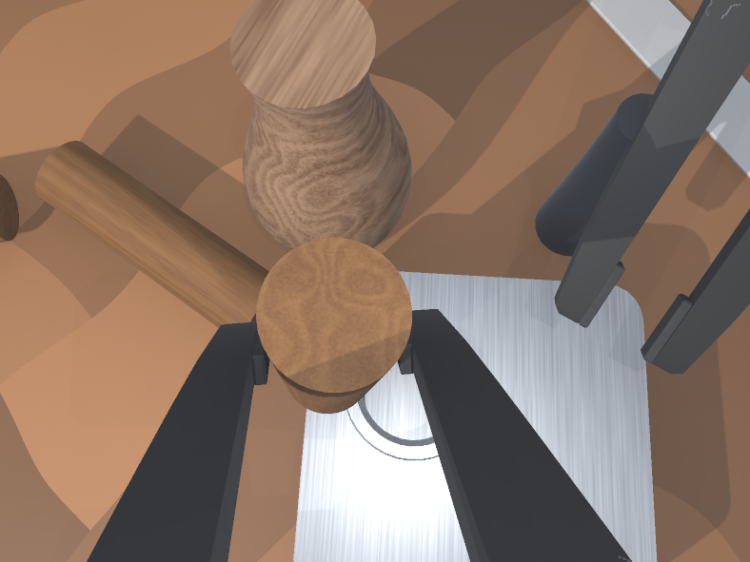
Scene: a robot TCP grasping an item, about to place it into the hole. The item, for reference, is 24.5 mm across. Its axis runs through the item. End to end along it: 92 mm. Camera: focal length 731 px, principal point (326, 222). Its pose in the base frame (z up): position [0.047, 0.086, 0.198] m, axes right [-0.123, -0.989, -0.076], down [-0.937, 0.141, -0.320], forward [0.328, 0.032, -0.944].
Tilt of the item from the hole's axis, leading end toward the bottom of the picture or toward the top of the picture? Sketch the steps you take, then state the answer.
Leading end at (327, 368)
50 mm back along its center line: (330, 345)
If it were straight, that would be at (309, 337)
The difference has a component of 8.8 px toward the bottom of the picture
At about 4.72 px/mm, that's 8.8 / 4.72 = 1.9 mm
Its rear end leans asin(1.9 / 50) = 2° that way, so its leading end points toward the top of the picture
Answer: Up
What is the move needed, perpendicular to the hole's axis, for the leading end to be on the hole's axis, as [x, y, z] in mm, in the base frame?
[-7.5, -22.7, 0.0]
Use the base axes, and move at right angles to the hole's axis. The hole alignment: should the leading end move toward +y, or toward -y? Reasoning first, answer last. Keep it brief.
Move to the right ≈ 23.4 mm, along [-0.12, -0.99, 0.00]
Move toward the bottom of the picture ≈ 4.7 mm, along [-0.99, 0.12, 0.00]
y: 23.4 × -0.99 + 4.7 × 0.12 = -22.6 mm
Answer: -y
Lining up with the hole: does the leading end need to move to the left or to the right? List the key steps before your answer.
Leading end at (327, 368), hole at (412, 387)
Gap along the axis ≈ 7.3 mm
Pushed straight in, it lands at (329, 371)
Its miss has a component of 82.7 px to the left
Scale that way ≈ 3.53 px/mm
Offset = 82.7 / 3.53 = 23.4 mm
Answer: Right
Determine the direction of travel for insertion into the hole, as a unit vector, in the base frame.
[0.00, 0.00, -1.00]
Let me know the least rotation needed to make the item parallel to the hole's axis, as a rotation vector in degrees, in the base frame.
[-5, 3, 0]
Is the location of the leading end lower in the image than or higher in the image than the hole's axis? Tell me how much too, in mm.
Higher, 4.7 mm
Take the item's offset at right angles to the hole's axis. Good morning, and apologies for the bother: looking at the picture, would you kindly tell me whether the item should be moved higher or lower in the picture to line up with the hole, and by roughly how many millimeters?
Lower, by 4.7 mm
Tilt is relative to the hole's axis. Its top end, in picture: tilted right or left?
right
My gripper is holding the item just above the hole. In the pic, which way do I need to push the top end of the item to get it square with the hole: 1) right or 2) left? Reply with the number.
2
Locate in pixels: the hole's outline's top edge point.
(410, 337)
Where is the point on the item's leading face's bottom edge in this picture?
(327, 413)
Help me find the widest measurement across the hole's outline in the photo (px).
103 px
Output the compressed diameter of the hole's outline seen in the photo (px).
99 px
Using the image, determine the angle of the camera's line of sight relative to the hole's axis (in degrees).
6 degrees
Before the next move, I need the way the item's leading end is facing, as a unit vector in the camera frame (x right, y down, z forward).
[-0.01, 0.29, 0.96]
